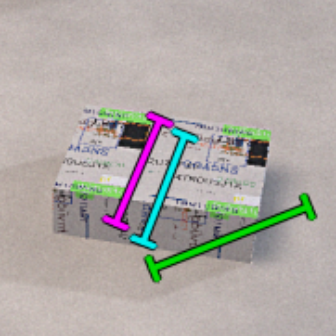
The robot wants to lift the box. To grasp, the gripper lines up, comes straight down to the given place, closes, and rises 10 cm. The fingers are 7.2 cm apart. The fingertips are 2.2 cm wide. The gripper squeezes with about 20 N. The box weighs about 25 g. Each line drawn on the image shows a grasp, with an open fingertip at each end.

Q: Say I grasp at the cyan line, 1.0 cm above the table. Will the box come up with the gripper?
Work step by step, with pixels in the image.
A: Open fingertips: (143, 241) and (184, 135)
Way in: clear.
The fingers overlap it by 1.2 cm from their tips.
Width at the pads: 5.8 cm
Once gripped, the pads press on it head-on.
Weight: about 25 g
Center of mass: (164, 180), 0.1 cm horizontally from the middle of where it's gripped
The pads can hold that.
Answer: Yes
